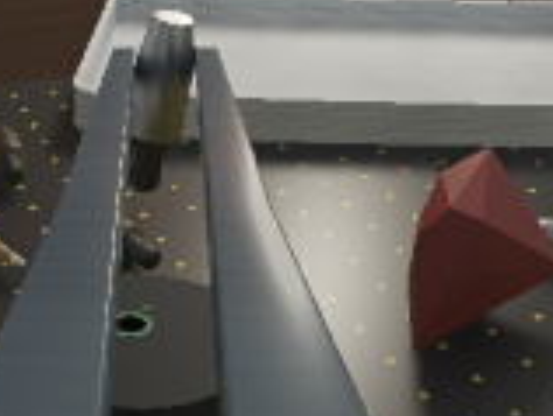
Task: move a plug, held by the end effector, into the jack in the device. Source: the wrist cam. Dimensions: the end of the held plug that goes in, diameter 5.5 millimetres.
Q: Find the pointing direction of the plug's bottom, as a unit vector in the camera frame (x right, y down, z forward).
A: [-0.17, 0.95, 0.27]

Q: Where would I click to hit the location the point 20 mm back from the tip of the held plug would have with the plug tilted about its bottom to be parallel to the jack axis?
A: [142, 81]

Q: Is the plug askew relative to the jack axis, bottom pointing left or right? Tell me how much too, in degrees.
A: 9.3 degrees left

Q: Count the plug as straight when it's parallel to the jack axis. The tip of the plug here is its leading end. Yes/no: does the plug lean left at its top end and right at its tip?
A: no

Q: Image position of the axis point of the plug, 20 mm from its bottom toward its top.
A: [162, 82]

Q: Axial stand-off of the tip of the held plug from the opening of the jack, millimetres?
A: 29.7 mm

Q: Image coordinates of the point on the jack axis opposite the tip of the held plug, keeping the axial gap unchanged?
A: [130, 184]

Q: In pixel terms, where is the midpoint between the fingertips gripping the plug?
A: [165, 57]

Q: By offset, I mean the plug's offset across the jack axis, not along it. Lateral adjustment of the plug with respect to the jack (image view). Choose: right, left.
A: Left

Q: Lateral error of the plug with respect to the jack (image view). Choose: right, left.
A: Right

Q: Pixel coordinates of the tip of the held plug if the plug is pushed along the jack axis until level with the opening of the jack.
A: [142, 327]

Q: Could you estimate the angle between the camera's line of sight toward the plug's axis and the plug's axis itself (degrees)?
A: 64.1

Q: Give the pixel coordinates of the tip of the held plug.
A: [142, 187]

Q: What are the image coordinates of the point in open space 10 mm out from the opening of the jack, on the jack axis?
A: [130, 279]

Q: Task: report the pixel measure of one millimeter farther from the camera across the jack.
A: 3.0

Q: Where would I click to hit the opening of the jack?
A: [130, 324]

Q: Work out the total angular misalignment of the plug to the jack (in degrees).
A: 9.4
